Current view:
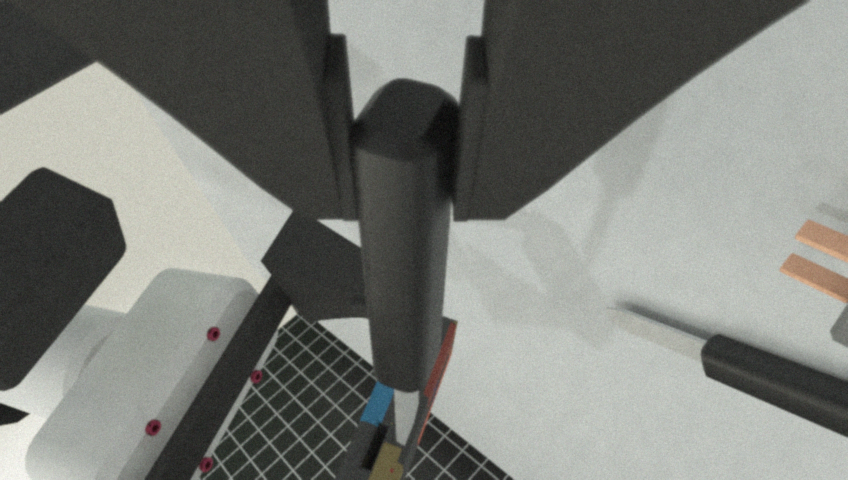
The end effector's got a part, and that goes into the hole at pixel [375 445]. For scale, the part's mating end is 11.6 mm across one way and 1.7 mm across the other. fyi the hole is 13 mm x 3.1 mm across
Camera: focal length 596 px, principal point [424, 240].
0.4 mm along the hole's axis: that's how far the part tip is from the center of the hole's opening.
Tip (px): [407, 433]
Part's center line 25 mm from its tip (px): [407, 394]
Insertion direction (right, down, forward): [-0.04, 0.58, 0.82]
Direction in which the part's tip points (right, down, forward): [-0.02, 0.63, 0.77]
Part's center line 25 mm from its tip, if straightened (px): [410, 401]
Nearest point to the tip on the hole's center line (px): [375, 444]
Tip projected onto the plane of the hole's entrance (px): [407, 433]

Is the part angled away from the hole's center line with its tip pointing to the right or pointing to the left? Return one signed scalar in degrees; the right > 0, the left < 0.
1

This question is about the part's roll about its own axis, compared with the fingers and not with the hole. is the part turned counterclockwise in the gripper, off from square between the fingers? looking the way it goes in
no

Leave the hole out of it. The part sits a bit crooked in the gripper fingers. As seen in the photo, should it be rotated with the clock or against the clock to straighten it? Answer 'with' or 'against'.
against

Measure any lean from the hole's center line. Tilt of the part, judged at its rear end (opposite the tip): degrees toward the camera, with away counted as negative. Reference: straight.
-4°

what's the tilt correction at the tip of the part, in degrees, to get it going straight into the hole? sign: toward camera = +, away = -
-4°

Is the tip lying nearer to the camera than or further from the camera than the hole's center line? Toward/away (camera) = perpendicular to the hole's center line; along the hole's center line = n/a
Further

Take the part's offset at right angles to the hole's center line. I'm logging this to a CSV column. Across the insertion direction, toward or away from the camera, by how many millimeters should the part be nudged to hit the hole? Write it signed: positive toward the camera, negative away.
3
